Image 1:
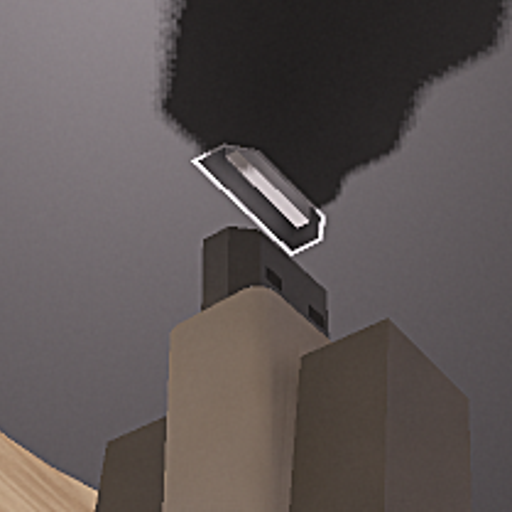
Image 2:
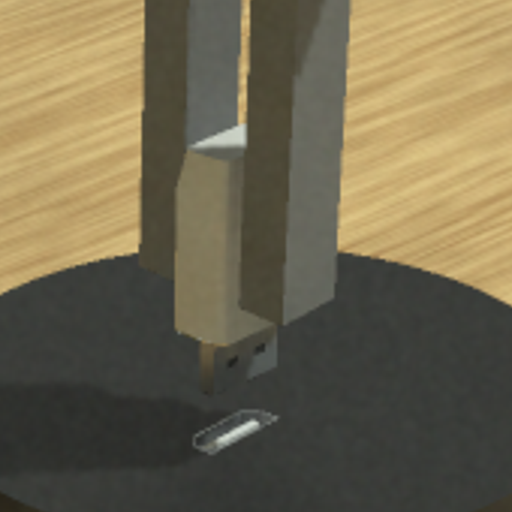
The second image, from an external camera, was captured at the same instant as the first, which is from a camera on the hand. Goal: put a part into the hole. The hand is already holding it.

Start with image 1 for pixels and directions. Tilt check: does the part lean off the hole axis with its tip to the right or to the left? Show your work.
Tip at [272, 269]
20 mm back along its center line: [277, 474]
If it were straight, that would be at [264, 474]
The difference has a component of 12.8 px to the right
At about 13.04 px/mm, that's 12.8 / 13.04 = 1.0 mm
Its tail end leans asin(1.0 / 20) = 3° that way, so its tip points to the left
=> Left
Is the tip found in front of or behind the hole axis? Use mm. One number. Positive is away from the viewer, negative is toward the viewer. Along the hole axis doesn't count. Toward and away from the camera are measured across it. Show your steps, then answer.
Image 1: tip at [272, 269], hole at [267, 196]
Image 2: tip at [233, 378], hole at [231, 430]
Let g be the gap along the axis, d the offset away from image 1's camera, and s the offset to the right in image 1
s ≈ 0.8 mm
In image 1 it looks 6.2 mm out along the axis: 0.73 g + 0.69 d = 6.2
In image 2 it looks 0.1 mm across the axis (right is positive): 0.98 d - 0.22 s = 0.1
Solving: g = 8.2 mm, d = 0.3 mm
=> 0.3
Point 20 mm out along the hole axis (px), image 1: [259, 381]
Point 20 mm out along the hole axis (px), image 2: [234, 309]
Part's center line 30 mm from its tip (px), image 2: [237, 188]
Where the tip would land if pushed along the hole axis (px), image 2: [231, 427]
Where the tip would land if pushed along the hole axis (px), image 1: [275, 198]
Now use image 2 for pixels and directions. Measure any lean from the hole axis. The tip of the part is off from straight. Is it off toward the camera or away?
toward
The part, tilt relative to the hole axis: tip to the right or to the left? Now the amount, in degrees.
0°
